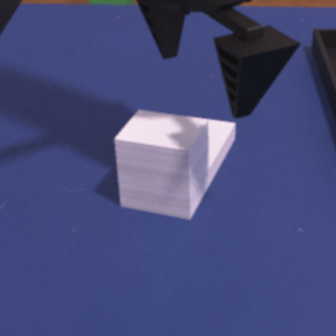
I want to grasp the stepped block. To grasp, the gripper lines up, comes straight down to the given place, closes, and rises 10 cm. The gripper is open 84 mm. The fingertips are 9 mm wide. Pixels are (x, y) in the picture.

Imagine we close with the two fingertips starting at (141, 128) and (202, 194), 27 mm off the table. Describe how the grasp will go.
It's held firmly, and lifts cleanly.
